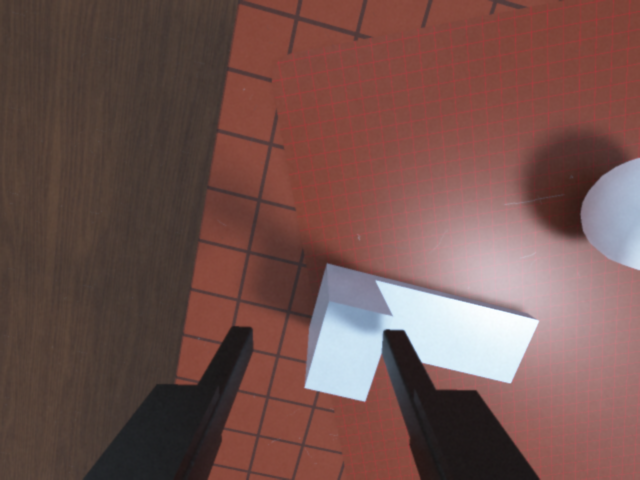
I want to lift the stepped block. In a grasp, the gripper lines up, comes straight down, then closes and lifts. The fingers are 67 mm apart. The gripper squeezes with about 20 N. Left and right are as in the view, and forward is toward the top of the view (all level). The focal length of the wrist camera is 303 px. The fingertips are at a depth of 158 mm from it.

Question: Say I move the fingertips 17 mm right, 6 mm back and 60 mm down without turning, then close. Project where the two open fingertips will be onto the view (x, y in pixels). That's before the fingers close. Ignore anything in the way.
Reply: (295, 301) and (389, 303)

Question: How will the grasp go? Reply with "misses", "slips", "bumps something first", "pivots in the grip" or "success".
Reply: success

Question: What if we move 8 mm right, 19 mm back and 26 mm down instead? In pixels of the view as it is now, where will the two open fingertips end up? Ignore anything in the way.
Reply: (276, 344) and (384, 346)

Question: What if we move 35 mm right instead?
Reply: (319, 339) and (448, 342)

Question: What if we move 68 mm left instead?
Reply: (124, 339) and (252, 342)

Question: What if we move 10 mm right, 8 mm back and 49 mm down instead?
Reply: (283, 311) and (381, 313)

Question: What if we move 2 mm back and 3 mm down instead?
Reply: (255, 339) and (380, 342)

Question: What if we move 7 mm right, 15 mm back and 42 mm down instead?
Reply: (278, 325) and (378, 327)

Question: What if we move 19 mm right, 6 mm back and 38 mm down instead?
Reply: (296, 316) and (399, 318)
